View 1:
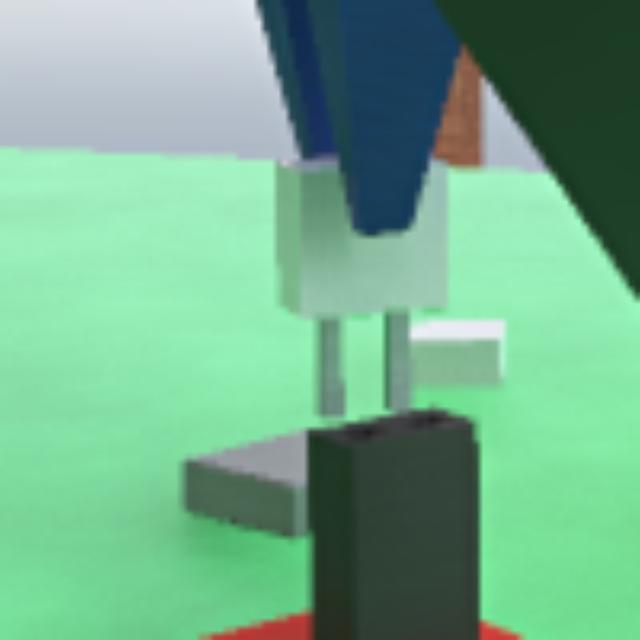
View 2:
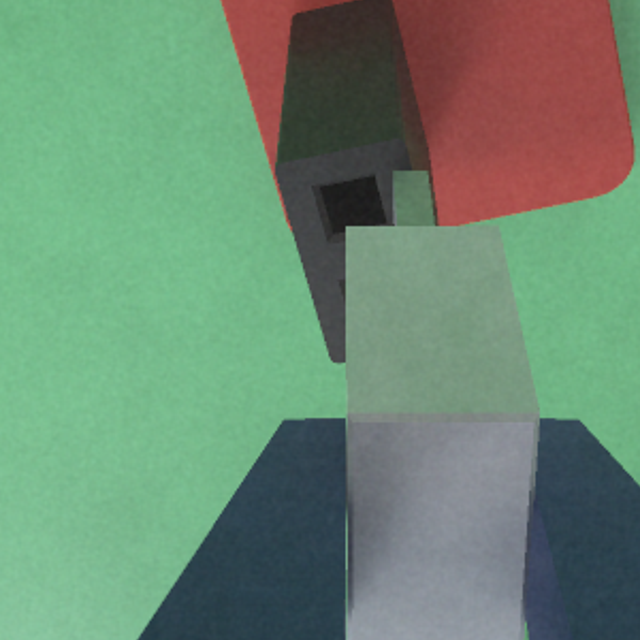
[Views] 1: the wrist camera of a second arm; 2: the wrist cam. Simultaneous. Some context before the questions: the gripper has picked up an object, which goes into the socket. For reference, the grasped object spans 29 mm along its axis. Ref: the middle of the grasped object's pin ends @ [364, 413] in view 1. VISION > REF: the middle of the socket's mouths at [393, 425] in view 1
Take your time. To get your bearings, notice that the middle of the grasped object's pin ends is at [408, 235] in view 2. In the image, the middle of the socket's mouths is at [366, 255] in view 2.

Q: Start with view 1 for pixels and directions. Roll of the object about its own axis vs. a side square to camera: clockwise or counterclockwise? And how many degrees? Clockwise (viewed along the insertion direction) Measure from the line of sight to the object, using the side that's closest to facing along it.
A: Hard to tell from this view: somewhere between 7° counterclockwise and 40° counterclockwise. A closer look or another angle would help.
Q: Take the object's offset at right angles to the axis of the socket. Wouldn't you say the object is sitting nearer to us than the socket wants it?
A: No
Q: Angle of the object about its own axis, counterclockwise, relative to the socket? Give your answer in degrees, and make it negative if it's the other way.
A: -13
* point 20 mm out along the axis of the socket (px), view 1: [390, 252]
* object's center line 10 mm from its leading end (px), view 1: [363, 327]
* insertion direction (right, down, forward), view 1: [-0.01, 0.99, 0.14]
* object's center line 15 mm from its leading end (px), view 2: [421, 372]
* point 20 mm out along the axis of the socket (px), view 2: [372, 449]
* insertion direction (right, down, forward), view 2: [0.00, -0.37, 0.93]
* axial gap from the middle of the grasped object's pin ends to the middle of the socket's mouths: 1 mm
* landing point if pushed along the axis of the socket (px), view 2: [408, 227]
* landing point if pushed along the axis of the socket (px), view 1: [364, 422]
